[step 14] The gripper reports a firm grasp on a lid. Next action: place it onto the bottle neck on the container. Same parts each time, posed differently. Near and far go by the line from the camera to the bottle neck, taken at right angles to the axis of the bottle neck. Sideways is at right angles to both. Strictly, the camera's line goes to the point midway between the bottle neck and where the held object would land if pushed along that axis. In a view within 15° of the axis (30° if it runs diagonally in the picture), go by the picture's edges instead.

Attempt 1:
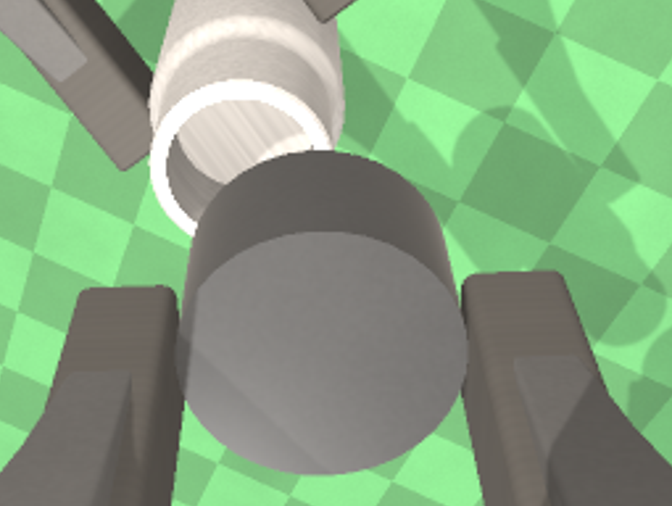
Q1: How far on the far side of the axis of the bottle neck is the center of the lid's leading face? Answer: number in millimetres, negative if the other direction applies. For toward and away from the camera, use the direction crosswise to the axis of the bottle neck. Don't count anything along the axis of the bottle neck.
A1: +2.7
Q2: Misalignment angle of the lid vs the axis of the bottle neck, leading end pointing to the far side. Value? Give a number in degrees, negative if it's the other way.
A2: 0
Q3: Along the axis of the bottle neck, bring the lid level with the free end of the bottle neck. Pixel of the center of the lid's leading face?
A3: [314, 193]
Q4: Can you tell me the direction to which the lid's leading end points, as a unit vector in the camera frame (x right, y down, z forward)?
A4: [0.03, -0.53, 0.85]

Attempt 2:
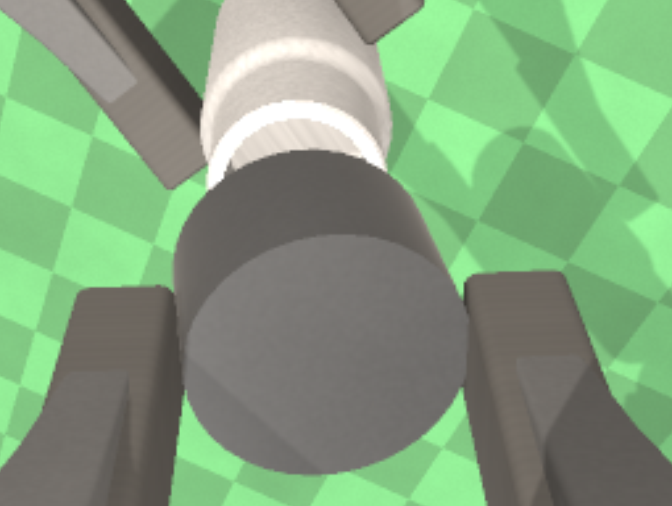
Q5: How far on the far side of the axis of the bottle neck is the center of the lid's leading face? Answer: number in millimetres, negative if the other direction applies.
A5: -0.1
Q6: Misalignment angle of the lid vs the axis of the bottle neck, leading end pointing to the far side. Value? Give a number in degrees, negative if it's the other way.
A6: -3
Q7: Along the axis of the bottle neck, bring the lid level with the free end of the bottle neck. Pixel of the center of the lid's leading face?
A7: [299, 187]
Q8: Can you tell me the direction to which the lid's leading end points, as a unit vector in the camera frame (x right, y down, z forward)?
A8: [-0.10, -0.55, 0.83]

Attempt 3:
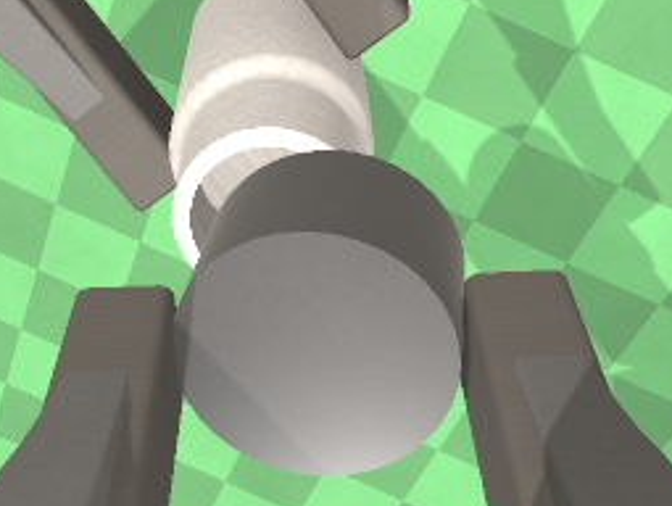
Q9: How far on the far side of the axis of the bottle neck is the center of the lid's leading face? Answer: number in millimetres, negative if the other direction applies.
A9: +1.1
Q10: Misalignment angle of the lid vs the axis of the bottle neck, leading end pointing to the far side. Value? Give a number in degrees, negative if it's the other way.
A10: 0
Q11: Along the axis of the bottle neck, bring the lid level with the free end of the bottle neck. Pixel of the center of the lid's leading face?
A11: [331, 228]
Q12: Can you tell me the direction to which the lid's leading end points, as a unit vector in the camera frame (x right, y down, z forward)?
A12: [0.17, -0.53, 0.83]

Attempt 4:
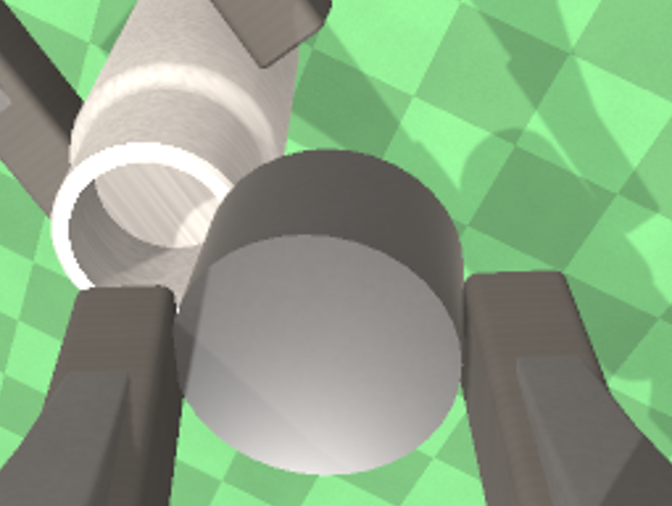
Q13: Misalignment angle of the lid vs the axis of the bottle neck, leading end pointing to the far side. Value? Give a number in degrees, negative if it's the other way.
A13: -2
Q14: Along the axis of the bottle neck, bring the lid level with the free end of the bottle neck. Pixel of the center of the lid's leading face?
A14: [333, 260]
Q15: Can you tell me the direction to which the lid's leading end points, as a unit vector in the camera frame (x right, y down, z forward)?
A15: [0.16, -0.55, 0.82]

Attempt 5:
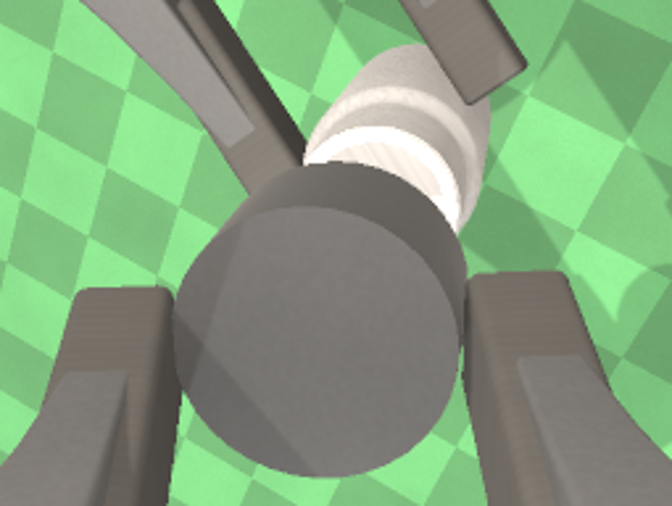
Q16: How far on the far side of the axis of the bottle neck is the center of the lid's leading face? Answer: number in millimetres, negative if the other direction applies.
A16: +0.1
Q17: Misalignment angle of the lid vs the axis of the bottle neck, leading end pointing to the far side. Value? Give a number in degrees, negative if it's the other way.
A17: 0
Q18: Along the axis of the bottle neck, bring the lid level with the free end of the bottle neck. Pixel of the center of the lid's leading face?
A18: [373, 210]
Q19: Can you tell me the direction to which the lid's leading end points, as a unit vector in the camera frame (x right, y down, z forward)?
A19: [0.22, -0.36, 0.91]

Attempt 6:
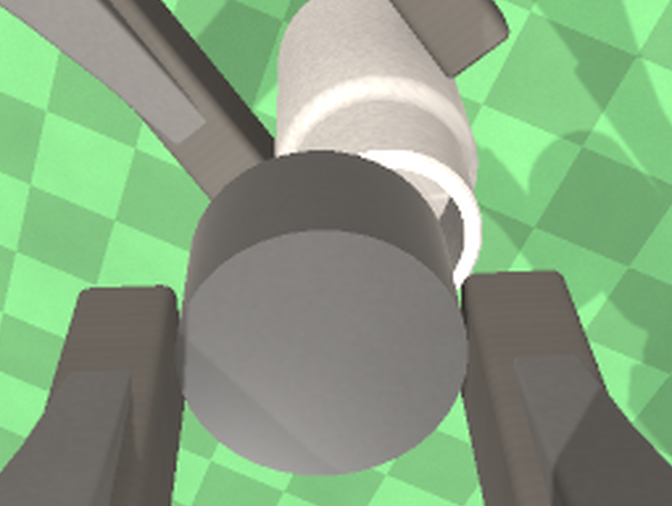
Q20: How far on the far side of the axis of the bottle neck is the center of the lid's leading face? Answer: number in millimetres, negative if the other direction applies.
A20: -2.7
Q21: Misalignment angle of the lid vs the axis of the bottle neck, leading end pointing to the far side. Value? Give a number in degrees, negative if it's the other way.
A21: 0
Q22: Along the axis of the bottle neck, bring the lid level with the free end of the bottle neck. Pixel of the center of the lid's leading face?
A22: [315, 225]
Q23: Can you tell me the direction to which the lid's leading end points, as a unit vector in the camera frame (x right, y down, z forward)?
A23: [0.03, -0.53, 0.85]

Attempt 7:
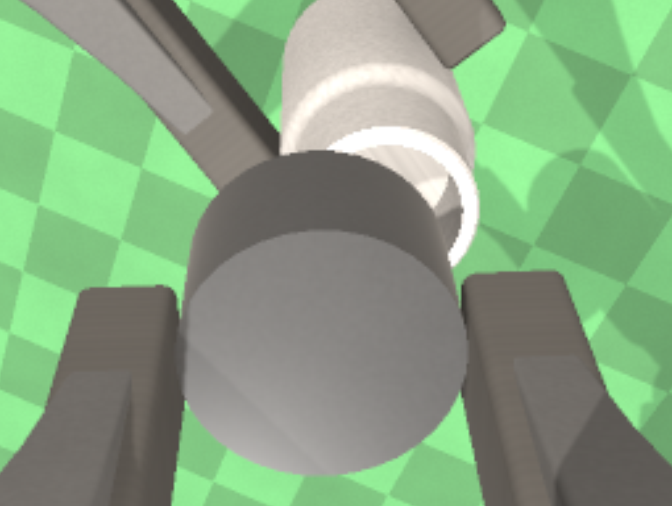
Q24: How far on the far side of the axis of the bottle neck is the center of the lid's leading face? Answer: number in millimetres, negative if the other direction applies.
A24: -2.1
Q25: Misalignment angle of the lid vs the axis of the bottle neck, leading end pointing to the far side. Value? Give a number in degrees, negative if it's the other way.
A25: -2
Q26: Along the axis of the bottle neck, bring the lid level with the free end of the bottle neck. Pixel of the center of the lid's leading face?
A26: [315, 206]
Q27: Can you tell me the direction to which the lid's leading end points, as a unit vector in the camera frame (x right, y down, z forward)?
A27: [0.03, -0.53, 0.85]

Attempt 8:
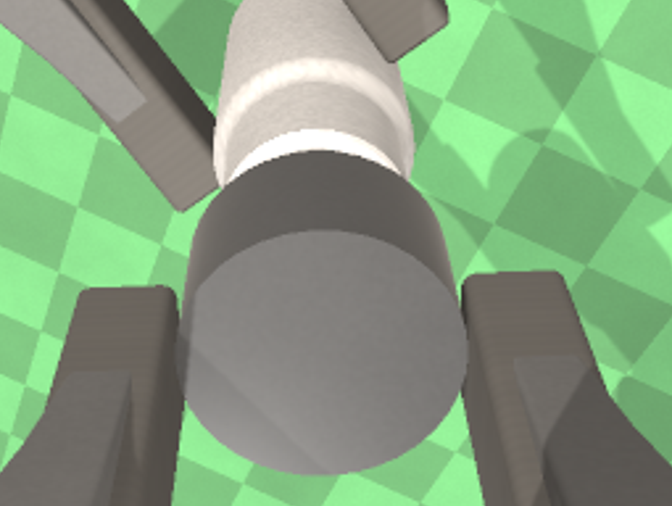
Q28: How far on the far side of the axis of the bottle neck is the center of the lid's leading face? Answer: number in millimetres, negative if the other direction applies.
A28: 0.0
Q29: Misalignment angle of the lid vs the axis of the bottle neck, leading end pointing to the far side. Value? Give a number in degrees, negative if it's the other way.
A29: 0
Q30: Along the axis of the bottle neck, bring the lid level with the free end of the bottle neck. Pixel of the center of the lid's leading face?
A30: [315, 221]
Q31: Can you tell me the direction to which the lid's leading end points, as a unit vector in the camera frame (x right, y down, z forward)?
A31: [0.03, -0.53, 0.85]
